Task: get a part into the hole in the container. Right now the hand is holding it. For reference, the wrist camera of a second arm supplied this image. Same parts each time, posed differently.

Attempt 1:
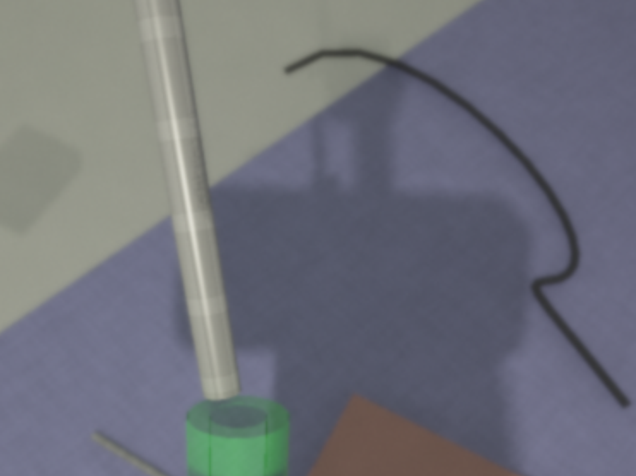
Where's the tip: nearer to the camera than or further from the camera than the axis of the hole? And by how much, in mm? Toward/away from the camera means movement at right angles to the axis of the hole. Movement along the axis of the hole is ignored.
further, 4 mm
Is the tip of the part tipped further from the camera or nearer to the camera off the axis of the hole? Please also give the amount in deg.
nearer, 3.3°
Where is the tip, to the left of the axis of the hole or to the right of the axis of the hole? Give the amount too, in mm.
left, 2 mm

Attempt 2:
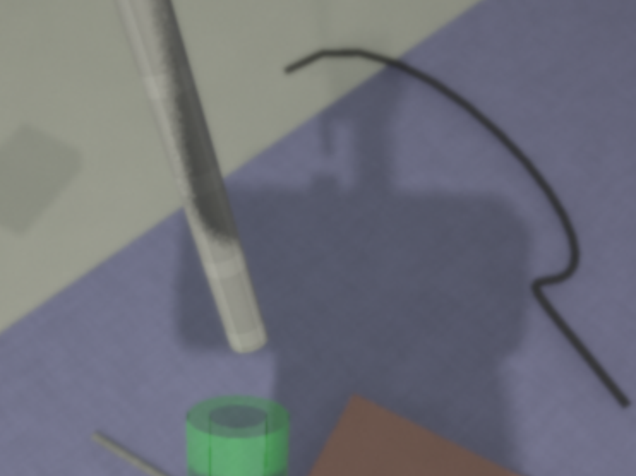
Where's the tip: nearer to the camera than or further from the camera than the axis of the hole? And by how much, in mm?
further, 5 mm
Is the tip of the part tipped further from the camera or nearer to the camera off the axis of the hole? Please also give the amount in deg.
further, 18.3°
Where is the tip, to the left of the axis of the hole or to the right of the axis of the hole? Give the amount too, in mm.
right, 1 mm

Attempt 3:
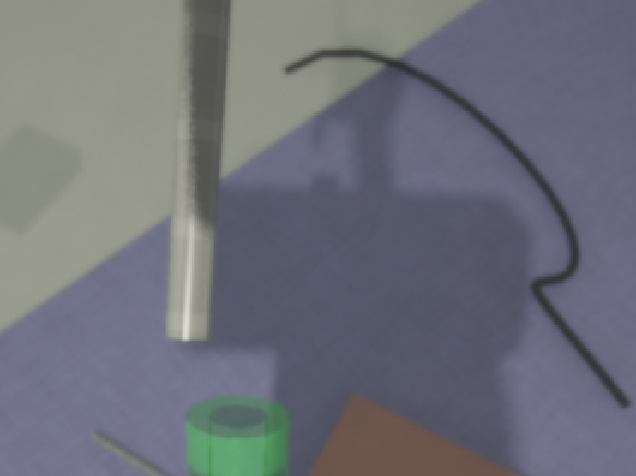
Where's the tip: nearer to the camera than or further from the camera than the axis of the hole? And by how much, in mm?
nearer, 2 mm
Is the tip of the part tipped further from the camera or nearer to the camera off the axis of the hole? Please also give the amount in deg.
nearer, 9.8°
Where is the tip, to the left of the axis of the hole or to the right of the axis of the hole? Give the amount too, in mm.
left, 6 mm

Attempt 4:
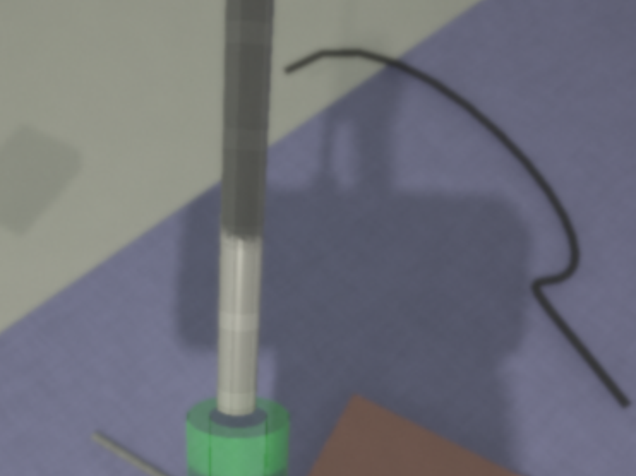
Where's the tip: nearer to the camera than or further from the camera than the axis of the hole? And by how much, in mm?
further, 2 mm
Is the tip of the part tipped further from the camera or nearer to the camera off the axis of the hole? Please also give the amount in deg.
further, 0.4°
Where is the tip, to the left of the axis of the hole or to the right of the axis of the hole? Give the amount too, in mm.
0 mm

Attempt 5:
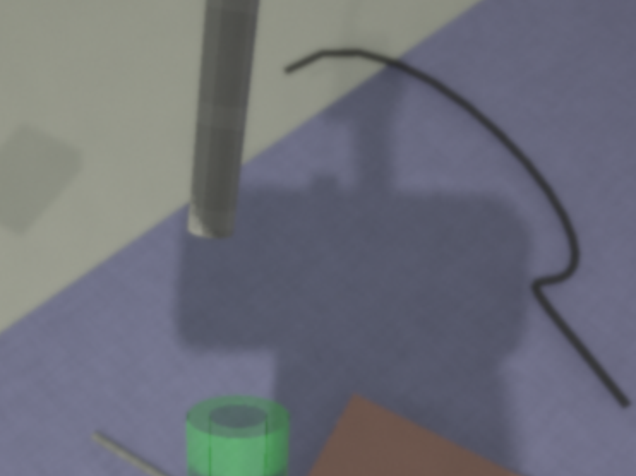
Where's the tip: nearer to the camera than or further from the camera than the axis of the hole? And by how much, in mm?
nearer, 2 mm
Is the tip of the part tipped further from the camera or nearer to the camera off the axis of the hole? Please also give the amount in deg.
further, 7.2°
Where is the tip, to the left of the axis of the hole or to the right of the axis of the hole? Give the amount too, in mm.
left, 3 mm

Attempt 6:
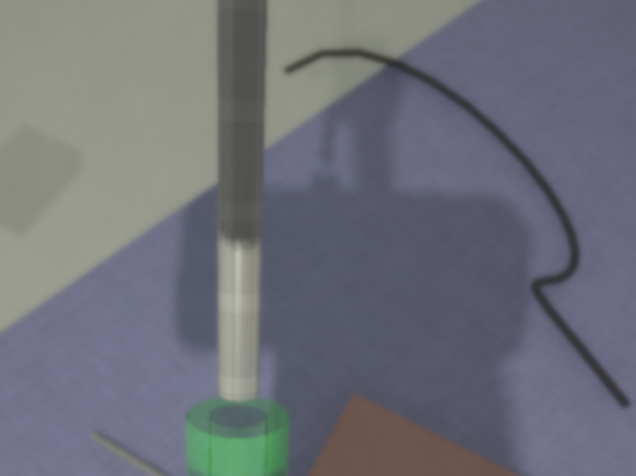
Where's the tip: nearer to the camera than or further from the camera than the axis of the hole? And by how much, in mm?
0 mm
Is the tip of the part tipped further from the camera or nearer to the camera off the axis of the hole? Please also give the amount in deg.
0.0°
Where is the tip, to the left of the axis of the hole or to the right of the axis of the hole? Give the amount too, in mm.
0 mm

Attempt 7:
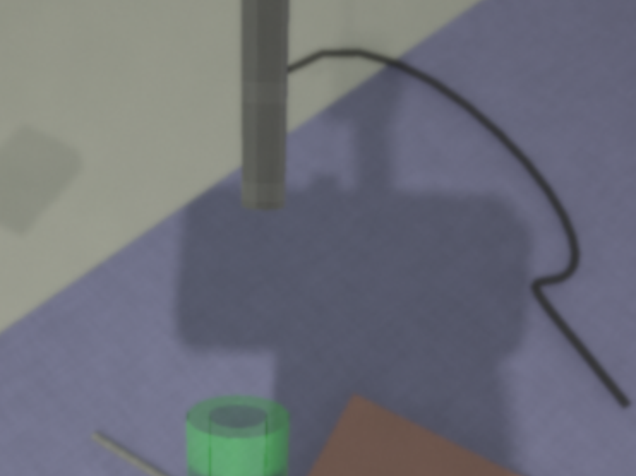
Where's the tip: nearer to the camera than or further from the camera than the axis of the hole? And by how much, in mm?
further, 3 mm
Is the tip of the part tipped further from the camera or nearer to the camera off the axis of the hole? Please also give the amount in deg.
further, 2.9°
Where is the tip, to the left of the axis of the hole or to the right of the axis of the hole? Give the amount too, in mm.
right, 2 mm

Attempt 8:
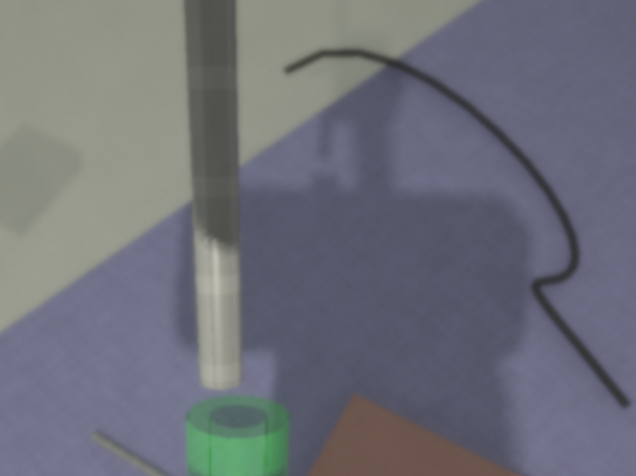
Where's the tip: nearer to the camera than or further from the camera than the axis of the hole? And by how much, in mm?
nearer, 3 mm
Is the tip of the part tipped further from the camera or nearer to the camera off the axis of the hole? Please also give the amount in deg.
nearer, 0.1°
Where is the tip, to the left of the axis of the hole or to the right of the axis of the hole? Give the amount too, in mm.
left, 2 mm
